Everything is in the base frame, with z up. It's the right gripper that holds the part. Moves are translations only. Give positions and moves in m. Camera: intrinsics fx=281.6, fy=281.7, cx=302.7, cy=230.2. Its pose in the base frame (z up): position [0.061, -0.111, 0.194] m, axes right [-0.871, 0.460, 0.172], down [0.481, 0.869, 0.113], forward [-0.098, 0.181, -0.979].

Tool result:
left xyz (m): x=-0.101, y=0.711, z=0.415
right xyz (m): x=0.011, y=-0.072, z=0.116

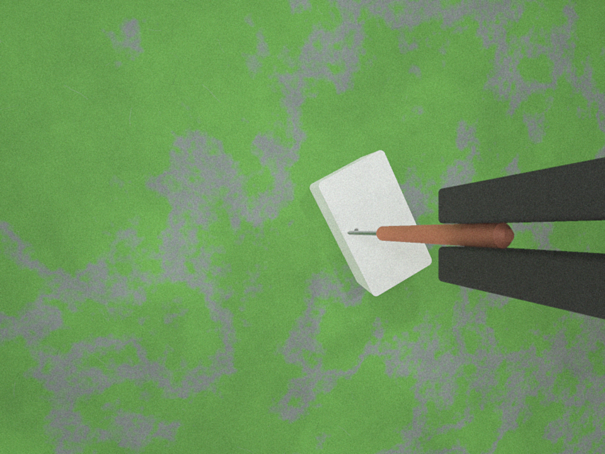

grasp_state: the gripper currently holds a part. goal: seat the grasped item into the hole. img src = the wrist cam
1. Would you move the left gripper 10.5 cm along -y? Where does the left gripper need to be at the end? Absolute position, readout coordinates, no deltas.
x=-0.101, y=0.606, z=0.415
